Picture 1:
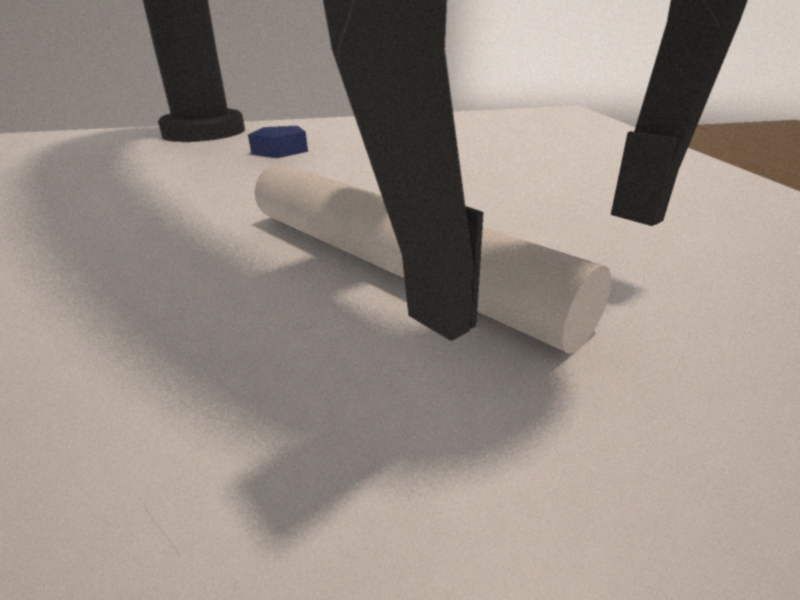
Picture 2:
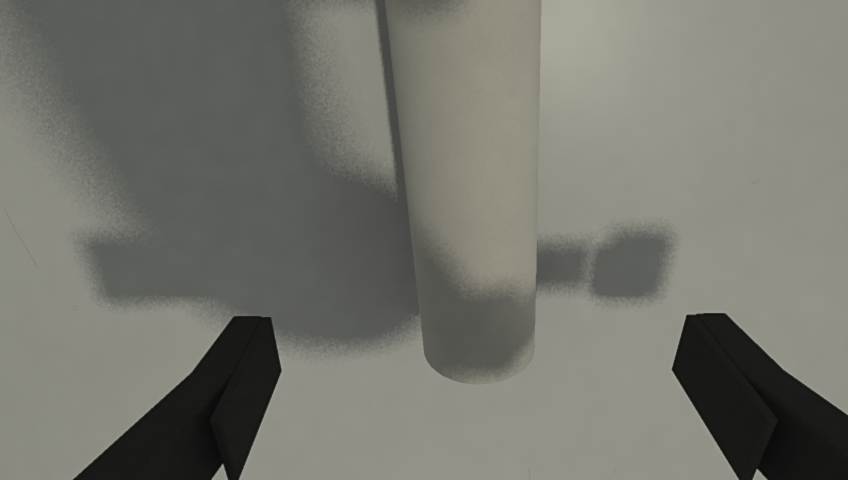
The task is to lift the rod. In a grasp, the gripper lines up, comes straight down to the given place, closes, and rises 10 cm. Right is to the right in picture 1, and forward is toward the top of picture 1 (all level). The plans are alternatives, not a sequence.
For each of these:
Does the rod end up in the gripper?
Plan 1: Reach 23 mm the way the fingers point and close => Yes
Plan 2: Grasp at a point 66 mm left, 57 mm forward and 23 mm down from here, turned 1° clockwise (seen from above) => Yes
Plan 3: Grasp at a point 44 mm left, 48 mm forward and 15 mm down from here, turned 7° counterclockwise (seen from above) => Yes
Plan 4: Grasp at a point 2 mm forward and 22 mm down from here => Yes
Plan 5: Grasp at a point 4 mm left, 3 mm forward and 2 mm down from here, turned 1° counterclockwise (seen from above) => No
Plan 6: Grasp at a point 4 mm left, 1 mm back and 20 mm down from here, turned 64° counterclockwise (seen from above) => No
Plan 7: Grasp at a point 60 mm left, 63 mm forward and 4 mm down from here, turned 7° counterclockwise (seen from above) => No
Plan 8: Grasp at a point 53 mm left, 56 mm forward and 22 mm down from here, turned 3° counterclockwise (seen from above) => Yes
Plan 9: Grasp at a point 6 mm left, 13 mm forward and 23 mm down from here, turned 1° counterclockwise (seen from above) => Yes
